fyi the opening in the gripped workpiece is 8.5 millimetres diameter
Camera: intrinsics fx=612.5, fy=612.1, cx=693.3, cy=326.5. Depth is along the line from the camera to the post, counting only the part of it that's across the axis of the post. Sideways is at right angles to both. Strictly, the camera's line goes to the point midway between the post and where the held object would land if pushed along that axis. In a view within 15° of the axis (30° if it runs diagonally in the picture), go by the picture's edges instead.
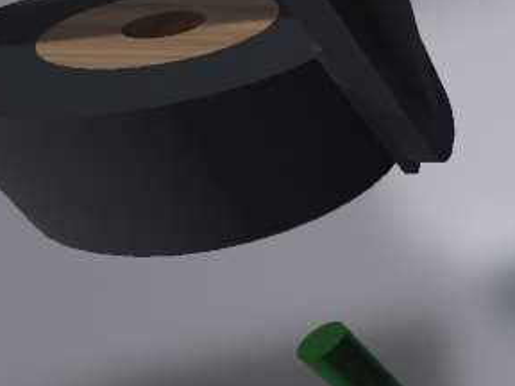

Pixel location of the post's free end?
(321, 340)
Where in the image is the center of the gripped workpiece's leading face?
(240, 154)
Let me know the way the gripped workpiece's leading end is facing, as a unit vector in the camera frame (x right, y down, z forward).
[-0.02, 0.69, 0.72]
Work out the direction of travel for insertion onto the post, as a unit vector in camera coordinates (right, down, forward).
[0.25, 0.67, 0.70]
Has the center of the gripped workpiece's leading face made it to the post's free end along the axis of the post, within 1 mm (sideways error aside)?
no
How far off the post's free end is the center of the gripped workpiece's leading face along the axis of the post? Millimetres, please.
28.3 mm
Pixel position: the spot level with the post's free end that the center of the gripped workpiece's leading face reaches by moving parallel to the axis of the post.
(370, 299)
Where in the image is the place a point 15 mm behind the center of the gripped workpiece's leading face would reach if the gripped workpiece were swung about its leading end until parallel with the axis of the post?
(142, 45)
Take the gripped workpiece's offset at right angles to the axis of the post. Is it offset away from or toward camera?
Away
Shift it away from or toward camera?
Toward
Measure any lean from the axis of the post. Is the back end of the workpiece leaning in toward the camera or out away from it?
toward
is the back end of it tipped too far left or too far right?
right
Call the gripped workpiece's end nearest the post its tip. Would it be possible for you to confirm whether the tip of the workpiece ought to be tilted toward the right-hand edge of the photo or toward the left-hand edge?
It ought to be tilted toward the right-hand edge.
